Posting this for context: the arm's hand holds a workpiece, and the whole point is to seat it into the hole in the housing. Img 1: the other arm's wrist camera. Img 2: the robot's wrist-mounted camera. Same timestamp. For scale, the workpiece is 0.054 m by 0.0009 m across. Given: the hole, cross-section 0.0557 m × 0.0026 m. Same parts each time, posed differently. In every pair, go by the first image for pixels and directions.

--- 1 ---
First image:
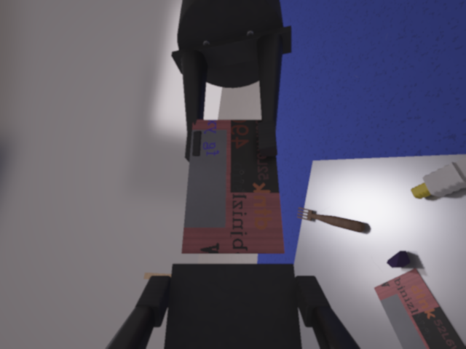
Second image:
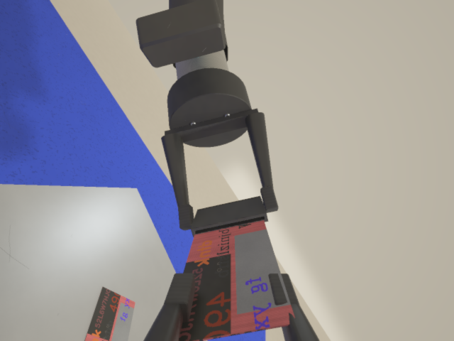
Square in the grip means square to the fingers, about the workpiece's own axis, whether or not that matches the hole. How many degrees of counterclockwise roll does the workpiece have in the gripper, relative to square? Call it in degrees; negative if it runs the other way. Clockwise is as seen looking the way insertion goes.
13

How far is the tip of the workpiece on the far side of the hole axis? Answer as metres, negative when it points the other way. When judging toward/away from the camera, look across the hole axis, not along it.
-0.0003

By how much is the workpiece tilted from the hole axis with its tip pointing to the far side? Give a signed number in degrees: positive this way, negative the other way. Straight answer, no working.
0
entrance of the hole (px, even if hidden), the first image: [233, 263]

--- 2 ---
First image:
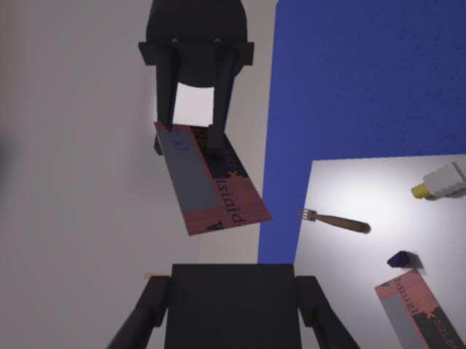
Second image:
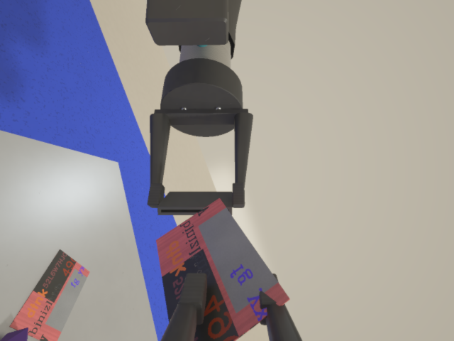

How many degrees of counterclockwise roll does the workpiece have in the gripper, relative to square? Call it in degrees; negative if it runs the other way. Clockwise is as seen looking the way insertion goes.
26

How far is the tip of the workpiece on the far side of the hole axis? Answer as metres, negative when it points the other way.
-0.0020

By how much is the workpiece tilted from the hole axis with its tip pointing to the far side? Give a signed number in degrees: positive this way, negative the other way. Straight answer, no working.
-11
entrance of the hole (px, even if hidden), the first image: [233, 263]

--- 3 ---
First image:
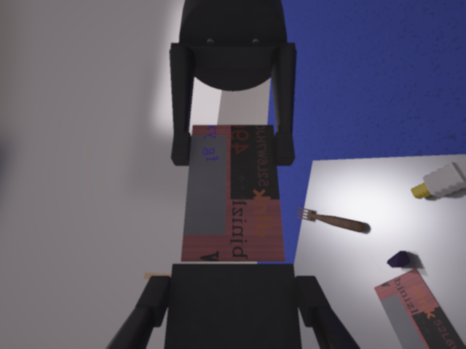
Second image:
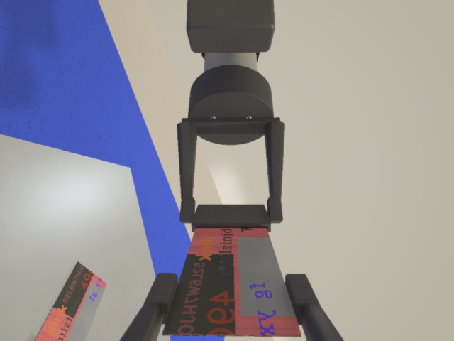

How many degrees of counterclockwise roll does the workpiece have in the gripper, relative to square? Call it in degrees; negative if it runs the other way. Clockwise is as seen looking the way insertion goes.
0

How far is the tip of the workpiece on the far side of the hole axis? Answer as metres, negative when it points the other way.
0.0000

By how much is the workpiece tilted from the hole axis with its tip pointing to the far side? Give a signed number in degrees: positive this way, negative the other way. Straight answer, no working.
0
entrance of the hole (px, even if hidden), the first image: [233, 263]
